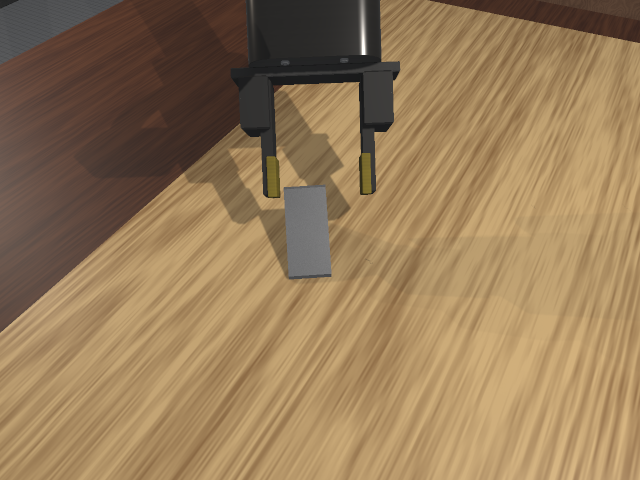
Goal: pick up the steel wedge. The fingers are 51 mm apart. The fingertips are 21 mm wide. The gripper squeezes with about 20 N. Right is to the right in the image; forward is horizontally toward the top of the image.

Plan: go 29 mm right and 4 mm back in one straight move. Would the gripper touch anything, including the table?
Yes
